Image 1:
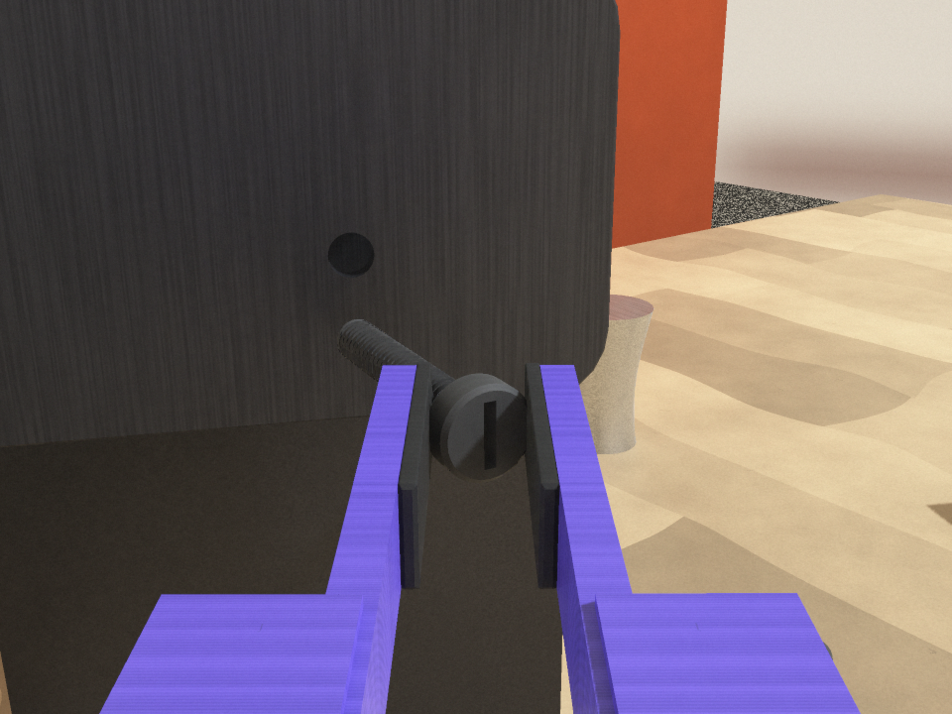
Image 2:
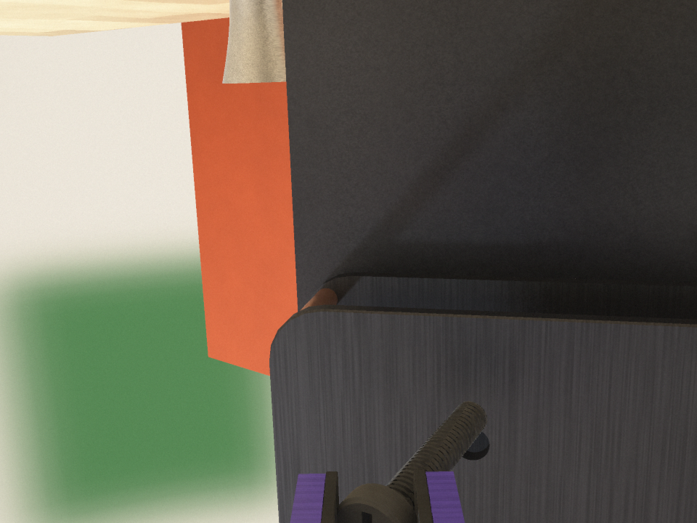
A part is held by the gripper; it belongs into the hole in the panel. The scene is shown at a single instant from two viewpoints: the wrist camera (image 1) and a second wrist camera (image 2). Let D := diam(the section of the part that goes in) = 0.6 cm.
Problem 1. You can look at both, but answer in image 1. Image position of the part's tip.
(355, 338)
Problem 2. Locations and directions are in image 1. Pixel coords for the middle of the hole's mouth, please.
(351, 255)
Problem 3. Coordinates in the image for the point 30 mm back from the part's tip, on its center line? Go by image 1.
(451, 407)
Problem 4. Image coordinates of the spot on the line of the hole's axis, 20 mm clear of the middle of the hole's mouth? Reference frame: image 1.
(366, 291)
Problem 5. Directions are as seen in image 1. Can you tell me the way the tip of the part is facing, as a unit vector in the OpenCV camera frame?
[-0.46, -0.28, 0.84]
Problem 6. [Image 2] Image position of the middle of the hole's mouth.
(471, 444)
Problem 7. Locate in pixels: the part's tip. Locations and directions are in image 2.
(471, 416)
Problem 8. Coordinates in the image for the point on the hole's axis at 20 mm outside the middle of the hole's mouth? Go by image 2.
(462, 501)
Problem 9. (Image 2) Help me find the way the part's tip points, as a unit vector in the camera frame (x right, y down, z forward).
[0.48, -0.24, 0.84]
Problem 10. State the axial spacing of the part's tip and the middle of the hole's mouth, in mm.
8.7 mm
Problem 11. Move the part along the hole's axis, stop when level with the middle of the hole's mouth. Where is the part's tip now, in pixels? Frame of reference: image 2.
(475, 396)
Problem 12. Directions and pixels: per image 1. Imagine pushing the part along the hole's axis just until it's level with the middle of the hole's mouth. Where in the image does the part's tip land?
(349, 320)
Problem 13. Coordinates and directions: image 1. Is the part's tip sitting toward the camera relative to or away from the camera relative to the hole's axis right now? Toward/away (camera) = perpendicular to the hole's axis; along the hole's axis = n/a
Away
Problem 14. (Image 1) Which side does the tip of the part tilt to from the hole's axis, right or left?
Left
